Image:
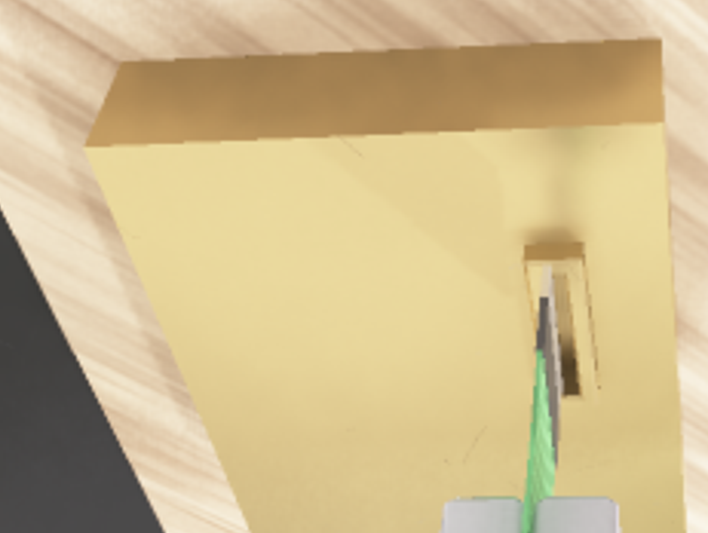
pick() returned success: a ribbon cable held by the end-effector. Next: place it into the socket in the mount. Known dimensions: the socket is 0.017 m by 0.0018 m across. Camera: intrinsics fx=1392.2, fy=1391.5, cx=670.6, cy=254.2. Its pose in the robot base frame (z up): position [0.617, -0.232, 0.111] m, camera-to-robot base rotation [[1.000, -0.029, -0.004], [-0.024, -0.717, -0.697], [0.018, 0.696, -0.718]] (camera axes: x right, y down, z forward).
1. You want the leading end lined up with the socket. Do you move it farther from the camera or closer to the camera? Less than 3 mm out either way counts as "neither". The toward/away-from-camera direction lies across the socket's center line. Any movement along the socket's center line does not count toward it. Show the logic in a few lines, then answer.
Leading end at [552, 327], socket at [563, 340]
Gap along the axis ≈ 3.6 mm
Pushed straight in, it lands at [554, 298]
Its miss has a component of 41.0 px closer to the camera
Scale that way ≈ 7.33 px/mm
Offset = 41.0 / 7.33 = 5.6 mm
Answer: farther
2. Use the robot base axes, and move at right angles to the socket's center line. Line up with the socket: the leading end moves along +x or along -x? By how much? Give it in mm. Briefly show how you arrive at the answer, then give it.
Move right ≈ 1.0 mm, along [0.99, -0.12, 0.00]
Move farther from the camera ≈ 5.6 mm, along [-0.12, -0.99, 0.00]
x: 1.0 × 0.99 + 5.6 × -0.12 = 0.3 mm
Answer: +x, 0.3 mm
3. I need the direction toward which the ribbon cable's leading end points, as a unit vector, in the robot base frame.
[0.01, 0.00, -1.00]
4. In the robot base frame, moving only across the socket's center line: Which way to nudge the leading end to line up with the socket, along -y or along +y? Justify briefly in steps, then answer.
Move right ≈ 1.0 mm, along [0.99, -0.12, 0.00]
Move farther from the camera ≈ 5.6 mm, along [-0.12, -0.99, 0.00]
y: 1.0 × -0.12 + 5.6 × -0.99 = -5.7 mm
Answer: -y
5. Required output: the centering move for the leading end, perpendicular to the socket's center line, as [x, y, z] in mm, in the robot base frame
[0.3, -5.7, 0.0]
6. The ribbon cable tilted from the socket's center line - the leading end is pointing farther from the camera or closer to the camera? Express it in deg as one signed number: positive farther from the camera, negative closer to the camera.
0
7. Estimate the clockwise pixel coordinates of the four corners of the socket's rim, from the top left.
[544, 277], [564, 276], [580, 397], [561, 398]
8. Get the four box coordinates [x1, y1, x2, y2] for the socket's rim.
[544, 276, 580, 398]
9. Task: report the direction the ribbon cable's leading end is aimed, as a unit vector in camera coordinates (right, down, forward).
[-0.01, -0.70, 0.72]
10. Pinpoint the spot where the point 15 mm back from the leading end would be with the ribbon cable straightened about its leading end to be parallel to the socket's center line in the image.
[544, 460]
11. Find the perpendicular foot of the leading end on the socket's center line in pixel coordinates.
[561, 368]
